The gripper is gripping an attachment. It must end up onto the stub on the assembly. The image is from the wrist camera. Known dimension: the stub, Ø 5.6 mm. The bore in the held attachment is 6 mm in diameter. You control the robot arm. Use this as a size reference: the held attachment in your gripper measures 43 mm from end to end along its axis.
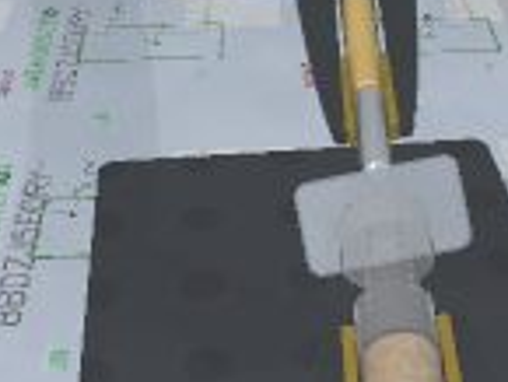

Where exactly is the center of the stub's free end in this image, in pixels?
(378, 174)

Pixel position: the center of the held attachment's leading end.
(383, 225)

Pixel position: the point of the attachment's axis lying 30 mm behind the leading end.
(398, 347)

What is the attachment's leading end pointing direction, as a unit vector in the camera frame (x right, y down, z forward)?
[-0.06, -0.59, 0.81]

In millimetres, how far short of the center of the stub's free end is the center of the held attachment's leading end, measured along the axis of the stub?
27 mm

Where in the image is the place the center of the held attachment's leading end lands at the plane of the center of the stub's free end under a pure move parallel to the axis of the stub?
(373, 140)

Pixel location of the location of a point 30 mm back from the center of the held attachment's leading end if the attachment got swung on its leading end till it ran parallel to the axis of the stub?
(398, 347)

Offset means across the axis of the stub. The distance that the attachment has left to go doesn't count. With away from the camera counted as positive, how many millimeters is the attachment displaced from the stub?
-9 mm

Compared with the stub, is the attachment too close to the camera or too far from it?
Too close

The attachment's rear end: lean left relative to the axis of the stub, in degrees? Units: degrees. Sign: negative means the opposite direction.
0
